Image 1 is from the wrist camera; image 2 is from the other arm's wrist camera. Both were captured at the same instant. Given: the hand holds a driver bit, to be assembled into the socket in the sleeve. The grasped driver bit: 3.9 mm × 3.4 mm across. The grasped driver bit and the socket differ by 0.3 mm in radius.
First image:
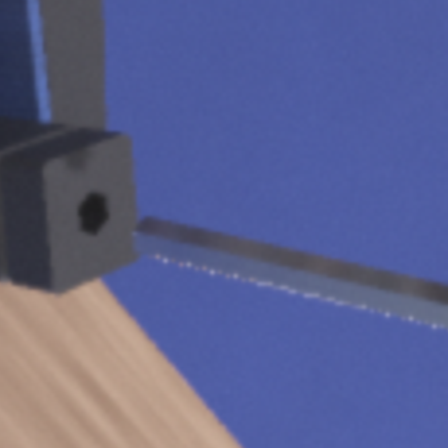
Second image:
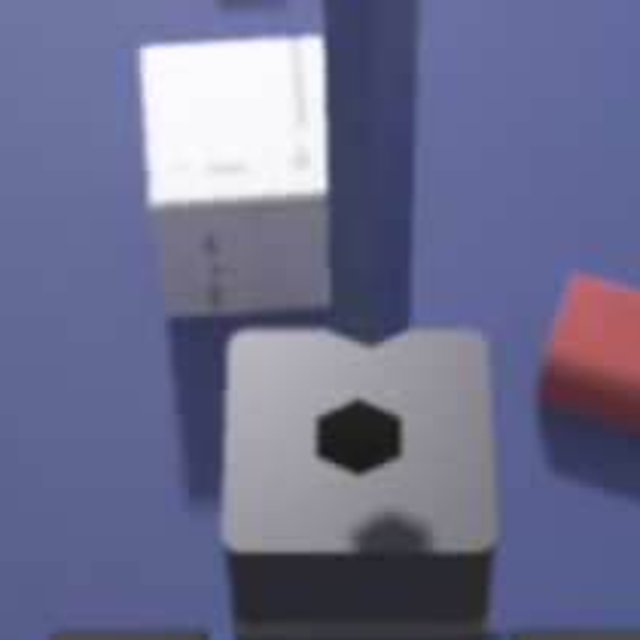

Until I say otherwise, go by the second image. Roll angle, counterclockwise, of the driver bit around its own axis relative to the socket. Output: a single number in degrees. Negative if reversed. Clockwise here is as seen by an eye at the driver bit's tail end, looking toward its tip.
+2
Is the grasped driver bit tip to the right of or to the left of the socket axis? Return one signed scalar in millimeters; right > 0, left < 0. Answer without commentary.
0
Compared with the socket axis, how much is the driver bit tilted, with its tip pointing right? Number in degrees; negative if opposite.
0
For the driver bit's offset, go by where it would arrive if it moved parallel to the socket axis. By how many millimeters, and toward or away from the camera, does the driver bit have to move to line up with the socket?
1 mm toward the camera.
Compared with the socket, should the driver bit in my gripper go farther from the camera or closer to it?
It should go closer to the camera.
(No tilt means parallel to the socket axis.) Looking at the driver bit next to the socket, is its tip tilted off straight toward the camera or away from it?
Its tip is tilted off toward the camera.
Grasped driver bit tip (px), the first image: (144, 235)
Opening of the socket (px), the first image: (93, 212)
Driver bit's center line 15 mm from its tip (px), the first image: (277, 266)
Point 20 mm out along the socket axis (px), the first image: (265, 242)
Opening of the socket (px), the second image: (359, 436)
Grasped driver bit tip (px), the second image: (368, 318)
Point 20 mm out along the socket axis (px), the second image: (358, 76)
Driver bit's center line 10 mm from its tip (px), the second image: (369, 124)
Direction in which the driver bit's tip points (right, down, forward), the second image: [0.00, 0.52, 0.85]
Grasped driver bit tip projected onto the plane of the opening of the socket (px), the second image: (368, 417)
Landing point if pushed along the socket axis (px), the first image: (91, 225)
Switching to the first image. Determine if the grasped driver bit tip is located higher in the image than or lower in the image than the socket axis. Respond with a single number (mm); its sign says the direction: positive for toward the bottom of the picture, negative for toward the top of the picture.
+1
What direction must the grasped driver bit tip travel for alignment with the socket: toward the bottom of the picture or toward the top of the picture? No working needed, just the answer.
Up
